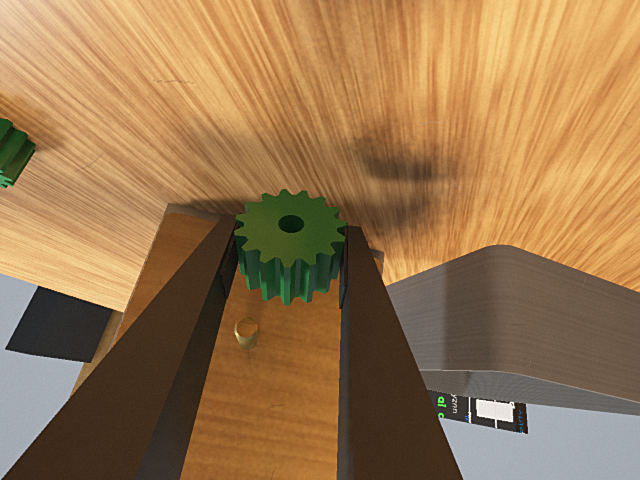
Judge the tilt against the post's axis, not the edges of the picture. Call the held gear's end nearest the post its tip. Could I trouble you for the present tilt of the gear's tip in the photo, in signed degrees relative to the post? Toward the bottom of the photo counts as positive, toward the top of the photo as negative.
+21.0°
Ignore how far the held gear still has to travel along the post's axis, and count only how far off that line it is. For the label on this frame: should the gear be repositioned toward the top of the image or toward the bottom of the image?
Bottom
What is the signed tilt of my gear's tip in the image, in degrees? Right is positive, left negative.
4.9°
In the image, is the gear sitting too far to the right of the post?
Yes
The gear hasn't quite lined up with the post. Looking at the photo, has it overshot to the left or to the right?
It has overshot to the right.
